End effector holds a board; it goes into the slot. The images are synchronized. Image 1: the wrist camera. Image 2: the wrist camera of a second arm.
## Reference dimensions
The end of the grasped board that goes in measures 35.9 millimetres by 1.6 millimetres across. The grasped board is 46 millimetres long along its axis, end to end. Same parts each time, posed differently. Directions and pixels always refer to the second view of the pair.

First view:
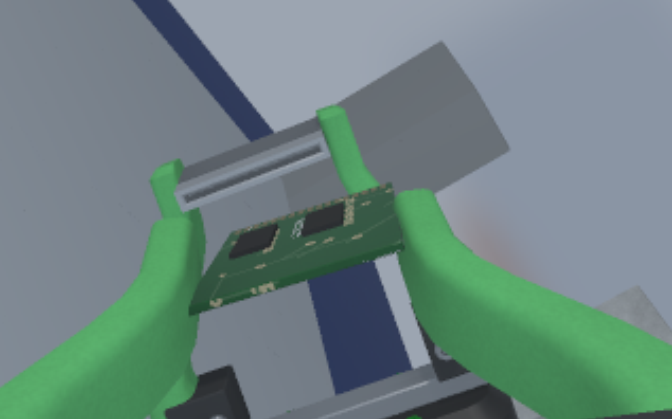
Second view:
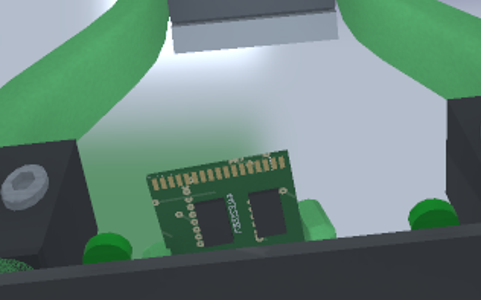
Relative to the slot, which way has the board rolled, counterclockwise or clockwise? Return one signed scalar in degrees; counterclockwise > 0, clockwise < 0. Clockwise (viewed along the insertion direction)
-2

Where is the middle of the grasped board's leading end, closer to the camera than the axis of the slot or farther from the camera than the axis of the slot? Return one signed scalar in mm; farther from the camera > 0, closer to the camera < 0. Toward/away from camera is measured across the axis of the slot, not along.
-2.8

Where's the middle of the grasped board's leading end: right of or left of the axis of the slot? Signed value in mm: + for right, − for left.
-13.0
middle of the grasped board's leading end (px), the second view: (217, 163)

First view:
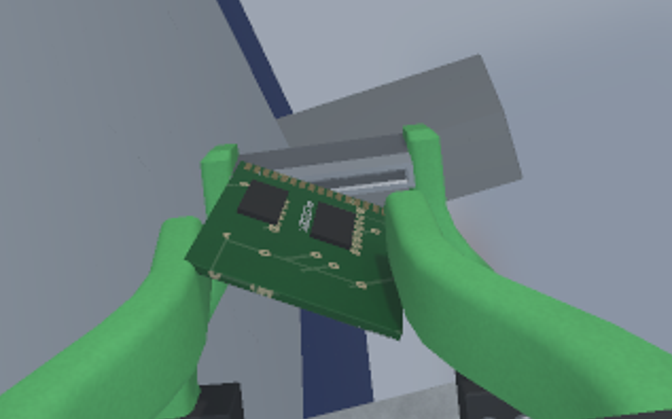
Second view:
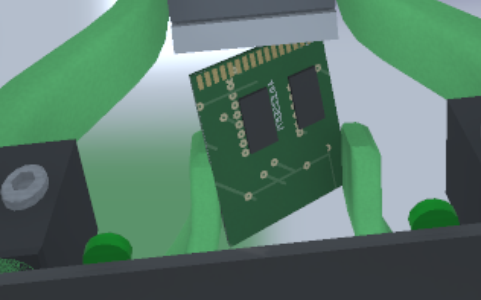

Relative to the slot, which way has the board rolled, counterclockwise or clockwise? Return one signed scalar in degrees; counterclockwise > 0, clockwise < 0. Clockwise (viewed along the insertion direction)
-25

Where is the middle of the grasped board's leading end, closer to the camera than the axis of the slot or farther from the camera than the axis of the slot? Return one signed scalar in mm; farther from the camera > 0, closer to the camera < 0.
-0.1

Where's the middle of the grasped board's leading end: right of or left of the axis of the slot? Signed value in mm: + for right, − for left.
0.1
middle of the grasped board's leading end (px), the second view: (257, 47)

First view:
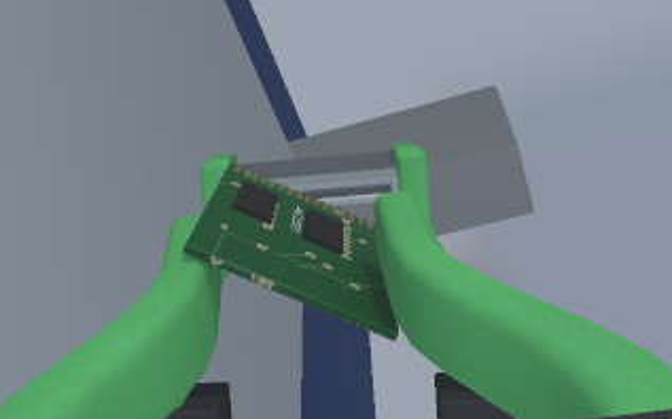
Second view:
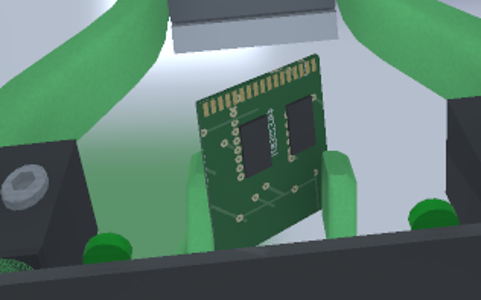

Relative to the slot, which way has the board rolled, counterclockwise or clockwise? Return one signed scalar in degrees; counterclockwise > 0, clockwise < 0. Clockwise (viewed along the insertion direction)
-29

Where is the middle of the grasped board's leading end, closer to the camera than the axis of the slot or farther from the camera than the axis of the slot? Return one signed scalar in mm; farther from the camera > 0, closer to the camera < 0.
3.2
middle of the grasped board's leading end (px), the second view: (260, 76)

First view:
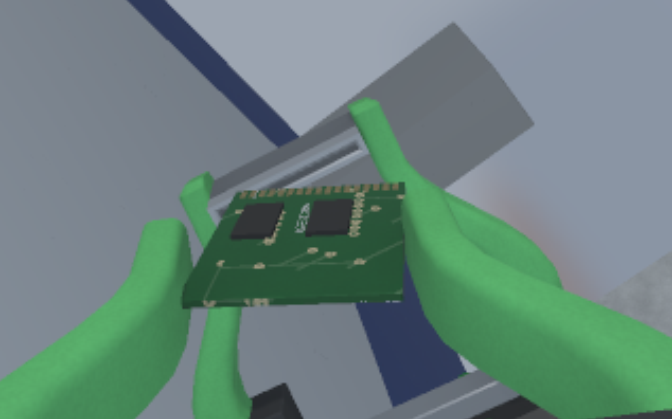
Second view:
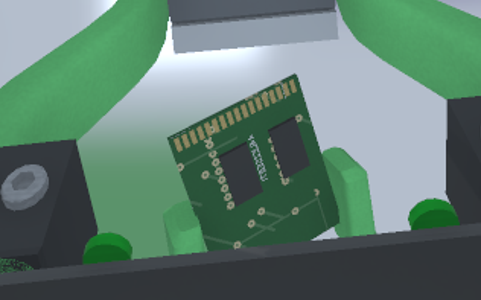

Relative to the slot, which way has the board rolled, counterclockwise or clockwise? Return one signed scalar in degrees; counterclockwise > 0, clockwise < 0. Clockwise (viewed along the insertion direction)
-21

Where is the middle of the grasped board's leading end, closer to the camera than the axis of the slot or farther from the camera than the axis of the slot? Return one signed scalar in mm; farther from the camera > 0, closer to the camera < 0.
0.4

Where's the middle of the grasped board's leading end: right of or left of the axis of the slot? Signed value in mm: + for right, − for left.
-7.2
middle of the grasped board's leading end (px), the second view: (234, 105)

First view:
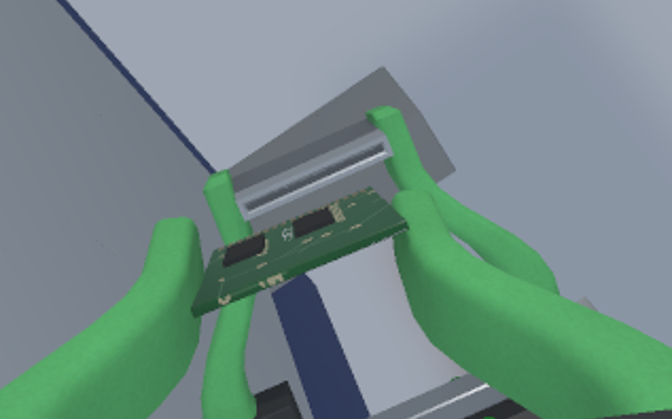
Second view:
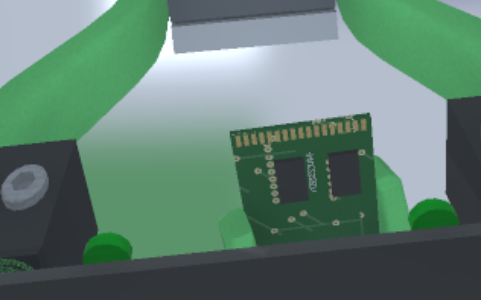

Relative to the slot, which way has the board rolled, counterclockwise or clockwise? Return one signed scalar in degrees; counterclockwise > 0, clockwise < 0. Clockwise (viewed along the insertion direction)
-1

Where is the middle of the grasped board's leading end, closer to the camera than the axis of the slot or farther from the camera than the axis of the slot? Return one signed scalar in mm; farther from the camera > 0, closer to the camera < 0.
0.3

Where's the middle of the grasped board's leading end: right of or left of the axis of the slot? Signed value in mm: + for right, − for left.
8.9
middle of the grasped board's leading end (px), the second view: (299, 123)

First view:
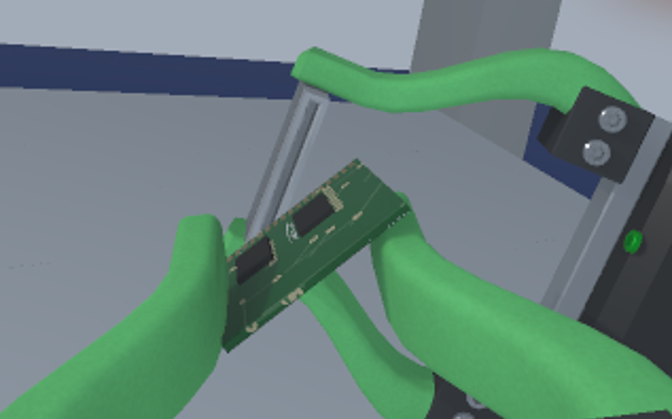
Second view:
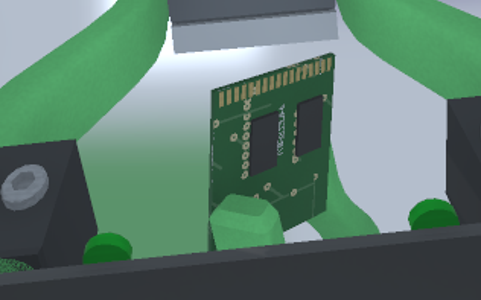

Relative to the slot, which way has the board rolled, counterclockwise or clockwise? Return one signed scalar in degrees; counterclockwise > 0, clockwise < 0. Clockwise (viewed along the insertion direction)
-33

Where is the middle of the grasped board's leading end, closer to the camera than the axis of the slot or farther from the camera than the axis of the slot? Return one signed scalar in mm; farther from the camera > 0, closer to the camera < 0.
-3.0

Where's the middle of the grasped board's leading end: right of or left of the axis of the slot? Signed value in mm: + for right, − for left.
4.5
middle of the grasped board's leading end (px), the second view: (277, 70)
